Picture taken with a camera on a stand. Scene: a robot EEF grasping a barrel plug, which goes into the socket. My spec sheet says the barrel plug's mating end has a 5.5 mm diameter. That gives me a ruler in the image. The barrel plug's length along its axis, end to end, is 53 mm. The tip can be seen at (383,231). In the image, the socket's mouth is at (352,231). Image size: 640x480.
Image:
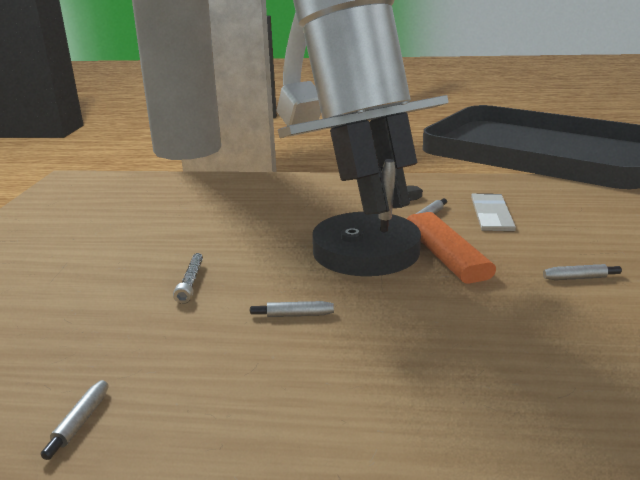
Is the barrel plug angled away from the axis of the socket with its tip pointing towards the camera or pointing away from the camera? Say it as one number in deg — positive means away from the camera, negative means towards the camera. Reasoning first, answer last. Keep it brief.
If it were straight, the barrel plug would be seen about 65° from end-on
It's seen about 61° from end-on
Its rear end leans 65 - 61 = 4° towards the camera, so its tip points away from the camera
Answer: 4

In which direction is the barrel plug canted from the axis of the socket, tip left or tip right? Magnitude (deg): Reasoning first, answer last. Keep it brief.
Tip at (383,231)
50 mm back along its center line: (389,164)
If it were straight, that would be at (384,162)
The difference has a component of 4.2 px right
At about 1.52 px/mm, that's 4.2 / 1.52 = 2.8 mm
Its rear end leans asin(2.8 / 50) = 3° that way, so its tip points left
Answer: 3° left

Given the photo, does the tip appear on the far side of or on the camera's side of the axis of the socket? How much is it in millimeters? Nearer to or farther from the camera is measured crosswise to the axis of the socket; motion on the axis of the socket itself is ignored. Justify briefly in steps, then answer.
Tip at (383,231), socket at (352,231)
Gap along the axis ≈ 9.6 mm
Pushed straight in, it lands at (383,243)
Its miss has a component of 12.0 px towards the camera
Scale that way ≈ 0.6 px/mm
Offset = 12.0 / 0.6 = 20.0 mm
Answer: 20.0 mm to the camera's side

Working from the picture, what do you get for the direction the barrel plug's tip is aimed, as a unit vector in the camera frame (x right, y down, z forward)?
[-0.02, 0.87, 0.50]

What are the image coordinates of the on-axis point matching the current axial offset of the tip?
(352,219)
